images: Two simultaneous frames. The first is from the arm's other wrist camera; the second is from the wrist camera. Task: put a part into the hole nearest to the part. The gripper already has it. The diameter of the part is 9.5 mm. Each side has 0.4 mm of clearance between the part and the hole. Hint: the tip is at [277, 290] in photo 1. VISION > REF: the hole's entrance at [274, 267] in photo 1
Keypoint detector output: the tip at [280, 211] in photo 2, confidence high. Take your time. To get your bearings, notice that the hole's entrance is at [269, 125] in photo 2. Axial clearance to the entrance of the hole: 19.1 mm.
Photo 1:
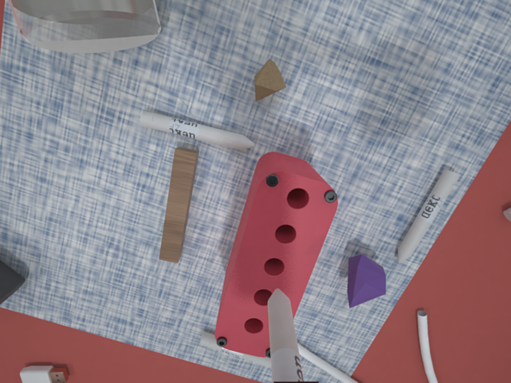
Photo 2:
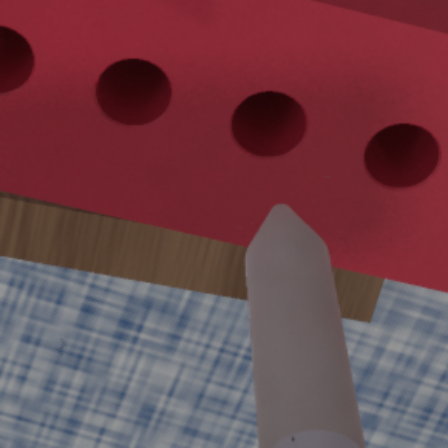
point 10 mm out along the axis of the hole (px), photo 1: [275, 278]
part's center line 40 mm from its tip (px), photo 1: [286, 371]
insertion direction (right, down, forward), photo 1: [0.01, -0.30, 0.96]
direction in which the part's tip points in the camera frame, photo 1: [0.01, -0.29, 0.96]
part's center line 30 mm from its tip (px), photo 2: [308, 418]
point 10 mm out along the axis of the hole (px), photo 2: [274, 168]
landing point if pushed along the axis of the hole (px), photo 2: [269, 124]
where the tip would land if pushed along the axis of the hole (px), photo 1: [274, 267]
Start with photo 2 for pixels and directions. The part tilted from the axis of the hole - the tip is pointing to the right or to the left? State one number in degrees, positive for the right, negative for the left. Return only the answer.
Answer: 0
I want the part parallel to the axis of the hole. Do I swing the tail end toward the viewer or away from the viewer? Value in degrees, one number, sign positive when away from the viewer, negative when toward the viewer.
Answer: 0
